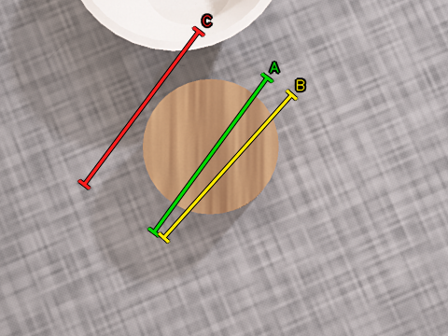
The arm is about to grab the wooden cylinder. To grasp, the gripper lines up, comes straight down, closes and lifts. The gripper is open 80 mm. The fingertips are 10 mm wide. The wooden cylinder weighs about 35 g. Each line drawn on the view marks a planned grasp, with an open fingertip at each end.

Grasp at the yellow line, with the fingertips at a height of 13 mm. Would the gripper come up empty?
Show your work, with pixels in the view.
Open fingertips: [163, 237] and [291, 94]
Way in: clear.
The fingers overlap it by 14 mm from their tips.
Width at the pads: 50 mm
Once gripped, the pads press on it about 10° from head-on.
Weight: about 35 g
Center of mass: [213, 150], 9 mm horizontally from the middle of where it's gripped
The pads can hold that.
Answer: No
